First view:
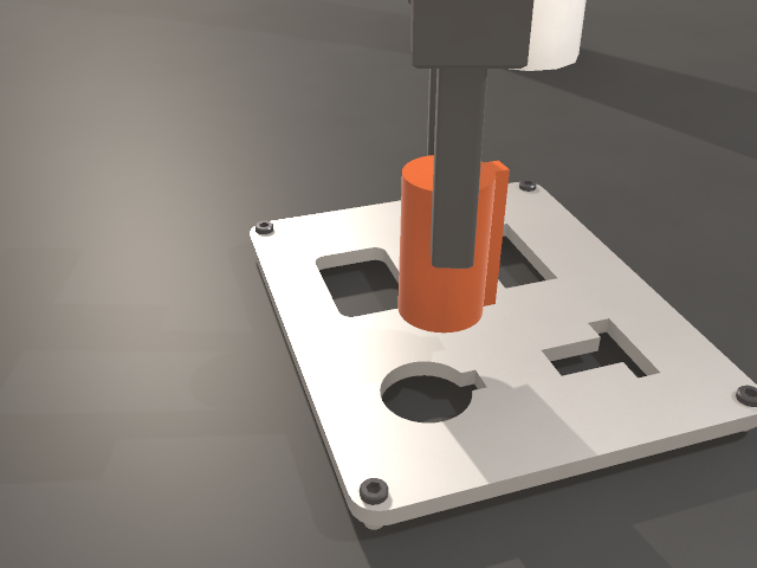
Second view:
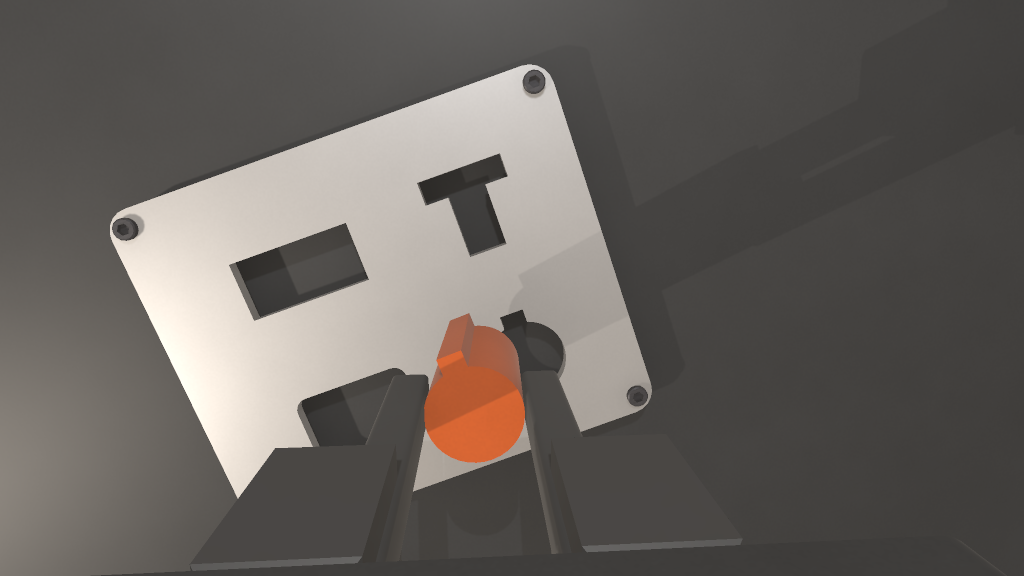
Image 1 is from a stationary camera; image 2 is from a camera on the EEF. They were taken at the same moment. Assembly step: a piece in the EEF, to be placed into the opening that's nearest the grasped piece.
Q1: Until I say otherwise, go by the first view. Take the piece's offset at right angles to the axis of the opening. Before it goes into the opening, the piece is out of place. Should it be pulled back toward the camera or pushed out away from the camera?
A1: Pulled back

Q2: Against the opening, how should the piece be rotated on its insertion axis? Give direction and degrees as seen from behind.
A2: Clockwise 2°

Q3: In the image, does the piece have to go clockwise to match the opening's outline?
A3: Yes.

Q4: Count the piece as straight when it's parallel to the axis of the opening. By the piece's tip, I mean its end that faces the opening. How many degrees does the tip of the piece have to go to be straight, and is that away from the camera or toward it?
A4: 2°, away from the camera

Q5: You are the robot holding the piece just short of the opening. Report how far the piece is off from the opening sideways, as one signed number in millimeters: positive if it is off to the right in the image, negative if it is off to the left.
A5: +3 mm

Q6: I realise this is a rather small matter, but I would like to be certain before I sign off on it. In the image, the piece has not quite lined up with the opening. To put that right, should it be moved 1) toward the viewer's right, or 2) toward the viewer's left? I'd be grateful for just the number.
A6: 2

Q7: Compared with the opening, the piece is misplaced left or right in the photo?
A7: Right
